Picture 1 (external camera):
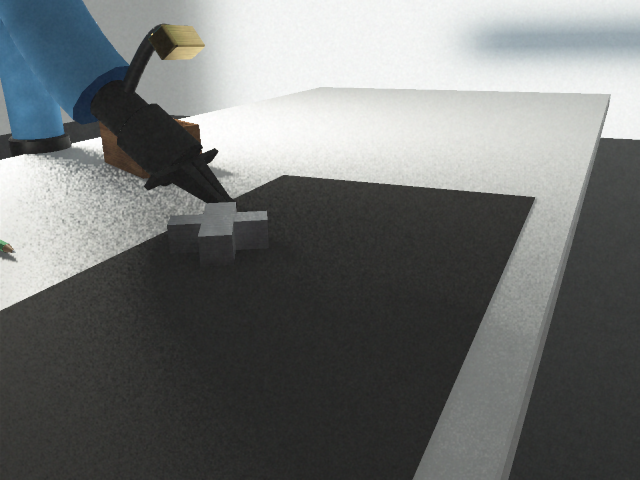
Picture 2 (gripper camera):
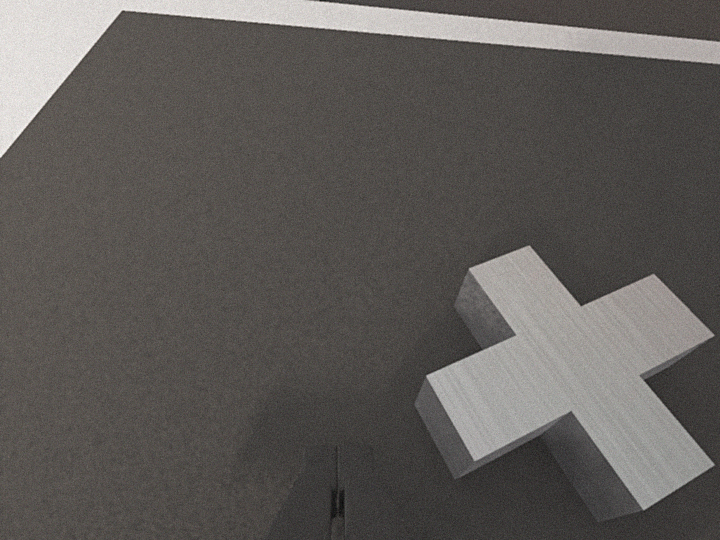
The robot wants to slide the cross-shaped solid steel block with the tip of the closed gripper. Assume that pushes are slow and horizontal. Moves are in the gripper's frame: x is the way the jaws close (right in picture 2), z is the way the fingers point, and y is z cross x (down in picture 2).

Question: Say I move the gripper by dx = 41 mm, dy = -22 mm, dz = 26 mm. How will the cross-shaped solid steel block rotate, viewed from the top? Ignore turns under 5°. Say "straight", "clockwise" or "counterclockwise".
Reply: clockwise

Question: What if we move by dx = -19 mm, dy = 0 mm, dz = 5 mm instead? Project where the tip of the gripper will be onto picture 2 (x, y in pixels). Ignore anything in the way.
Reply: [277, 448]

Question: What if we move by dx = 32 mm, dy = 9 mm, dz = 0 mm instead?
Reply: [441, 483]

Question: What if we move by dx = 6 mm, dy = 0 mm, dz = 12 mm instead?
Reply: [355, 434]
